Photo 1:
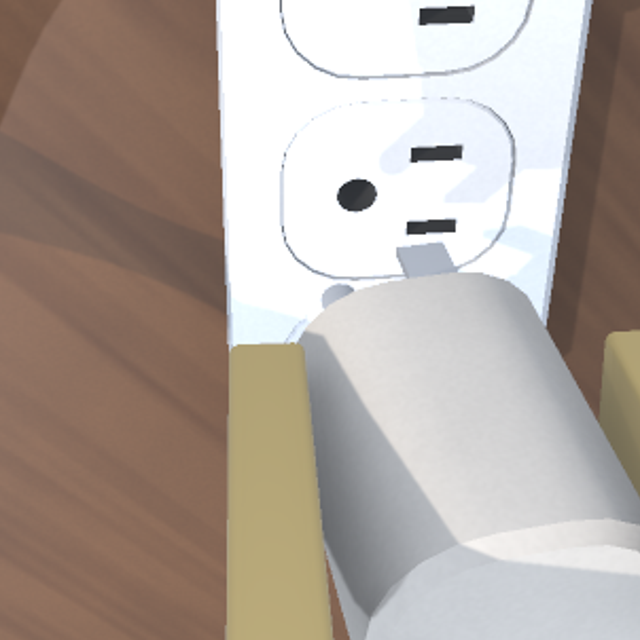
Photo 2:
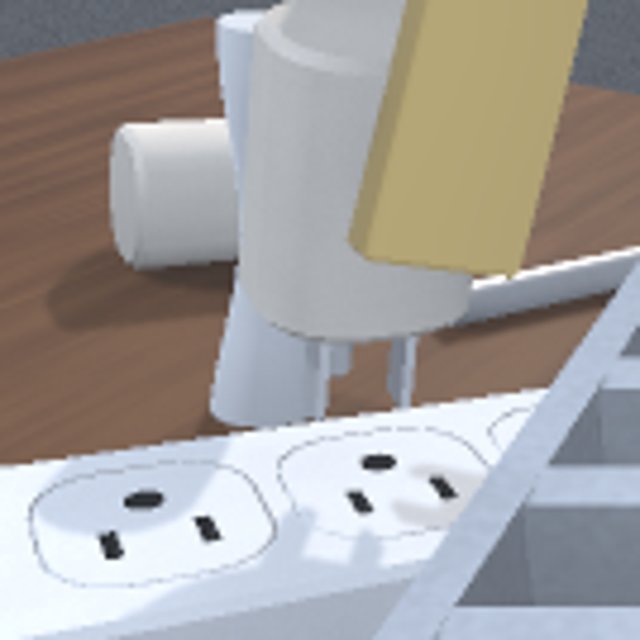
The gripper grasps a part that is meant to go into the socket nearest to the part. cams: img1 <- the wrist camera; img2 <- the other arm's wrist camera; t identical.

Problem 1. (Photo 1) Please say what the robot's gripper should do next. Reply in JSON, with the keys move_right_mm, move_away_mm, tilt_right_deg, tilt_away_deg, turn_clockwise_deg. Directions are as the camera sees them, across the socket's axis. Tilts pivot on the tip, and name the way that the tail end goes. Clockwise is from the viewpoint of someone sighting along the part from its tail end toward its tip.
{"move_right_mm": 5.9, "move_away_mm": -4.7, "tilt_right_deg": -5, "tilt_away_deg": -1, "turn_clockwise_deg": 0}
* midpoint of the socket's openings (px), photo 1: [398, 193]
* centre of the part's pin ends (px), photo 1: [379, 289]
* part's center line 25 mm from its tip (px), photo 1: [432, 419]
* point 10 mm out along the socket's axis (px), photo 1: [410, 235]
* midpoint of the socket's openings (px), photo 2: [390, 479]
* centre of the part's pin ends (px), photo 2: [345, 389]
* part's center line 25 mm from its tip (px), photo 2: [359, 237]
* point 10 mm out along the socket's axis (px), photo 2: [393, 418]
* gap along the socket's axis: 14 mm
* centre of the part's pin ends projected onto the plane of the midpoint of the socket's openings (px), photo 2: [342, 472]
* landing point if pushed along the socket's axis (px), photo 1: [364, 229]
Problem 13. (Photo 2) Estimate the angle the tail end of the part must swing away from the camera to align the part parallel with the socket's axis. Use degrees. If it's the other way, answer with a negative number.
5
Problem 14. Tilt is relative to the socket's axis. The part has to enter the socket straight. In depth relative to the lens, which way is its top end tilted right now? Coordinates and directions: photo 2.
Toward the lens
